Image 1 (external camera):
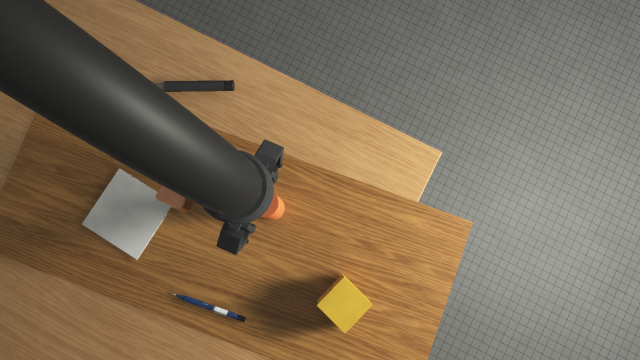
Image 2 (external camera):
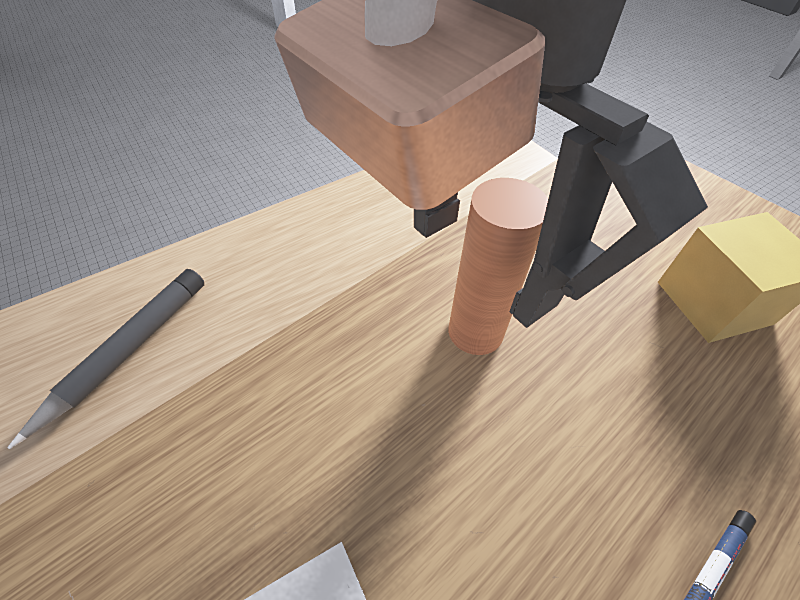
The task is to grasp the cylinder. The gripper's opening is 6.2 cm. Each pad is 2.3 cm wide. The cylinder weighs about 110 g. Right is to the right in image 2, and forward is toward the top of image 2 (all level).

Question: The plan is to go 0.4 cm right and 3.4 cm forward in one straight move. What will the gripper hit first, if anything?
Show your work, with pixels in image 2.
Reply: Path of the gripper's tip: (480, 263) to (480, 218)
Height above the table: 7.6 cm to 7.6 cm
After 1.9 cm, a finger hits the cylinder at (528, 252).
Answer: The cylinder
